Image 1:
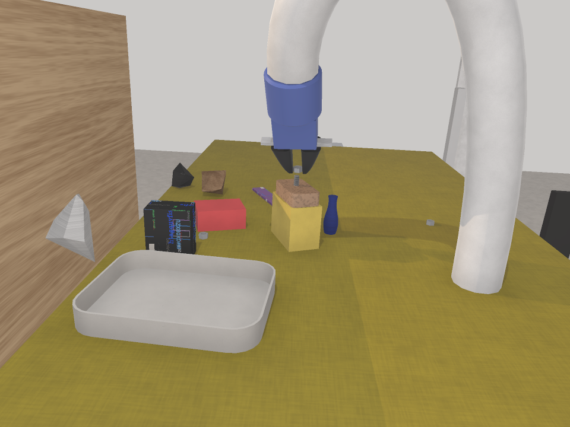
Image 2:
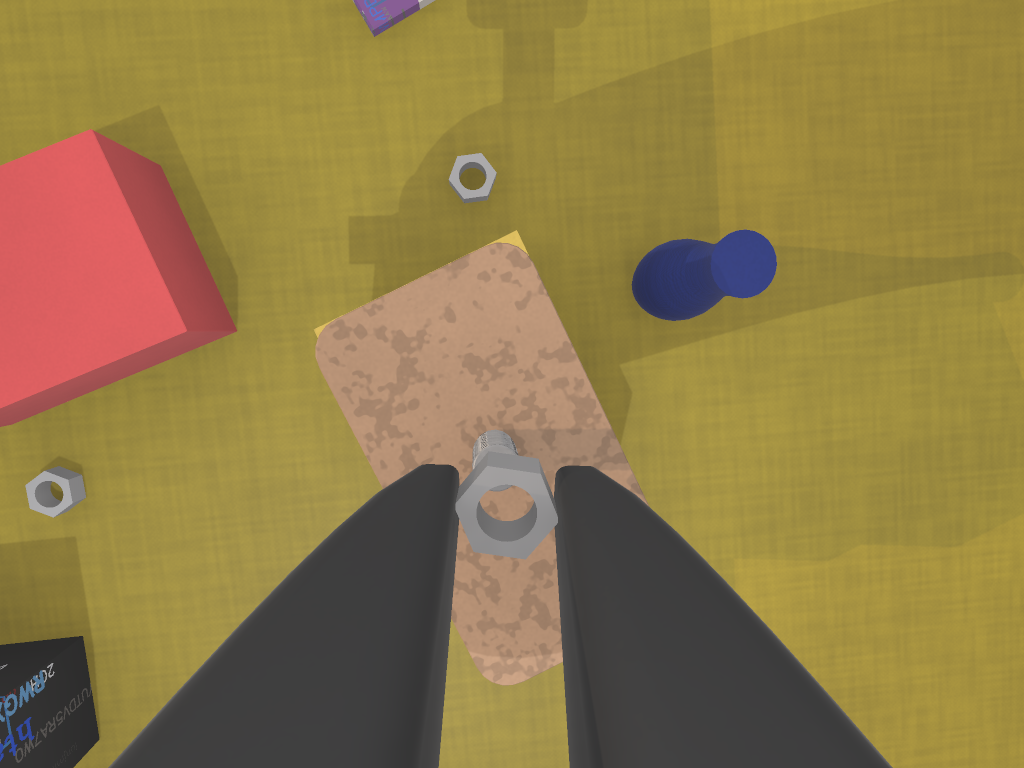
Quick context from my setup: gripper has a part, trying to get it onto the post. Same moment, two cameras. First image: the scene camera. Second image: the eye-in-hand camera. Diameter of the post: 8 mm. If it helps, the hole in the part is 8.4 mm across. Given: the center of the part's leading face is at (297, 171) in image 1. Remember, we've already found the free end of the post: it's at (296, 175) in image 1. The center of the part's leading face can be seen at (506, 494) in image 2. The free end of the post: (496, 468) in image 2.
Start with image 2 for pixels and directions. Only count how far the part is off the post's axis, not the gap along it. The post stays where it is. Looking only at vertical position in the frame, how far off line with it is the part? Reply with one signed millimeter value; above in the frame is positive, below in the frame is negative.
-2.4 mm
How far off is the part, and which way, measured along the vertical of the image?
2.4 mm toward the bottom
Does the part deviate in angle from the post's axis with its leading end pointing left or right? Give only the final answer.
Right
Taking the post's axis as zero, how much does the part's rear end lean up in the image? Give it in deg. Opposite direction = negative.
-6
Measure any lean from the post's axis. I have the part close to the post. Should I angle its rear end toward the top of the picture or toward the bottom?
Top
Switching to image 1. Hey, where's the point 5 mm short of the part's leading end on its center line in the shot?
(297, 168)
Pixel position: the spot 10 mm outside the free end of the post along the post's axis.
(297, 169)
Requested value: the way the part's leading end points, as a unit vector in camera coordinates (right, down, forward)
[0.01, 0.90, 0.44]
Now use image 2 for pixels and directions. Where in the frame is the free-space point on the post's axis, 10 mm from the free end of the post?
(499, 484)
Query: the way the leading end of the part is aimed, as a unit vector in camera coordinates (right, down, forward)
[-0.01, -0.20, 0.98]
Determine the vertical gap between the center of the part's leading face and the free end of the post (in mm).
7.2
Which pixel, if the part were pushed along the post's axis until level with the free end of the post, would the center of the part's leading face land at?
(504, 482)
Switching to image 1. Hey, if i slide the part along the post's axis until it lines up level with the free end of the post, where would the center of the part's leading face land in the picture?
(297, 176)
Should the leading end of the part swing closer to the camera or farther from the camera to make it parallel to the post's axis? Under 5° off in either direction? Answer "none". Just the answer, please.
Closer
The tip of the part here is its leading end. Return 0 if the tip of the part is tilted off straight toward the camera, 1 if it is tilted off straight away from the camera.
1
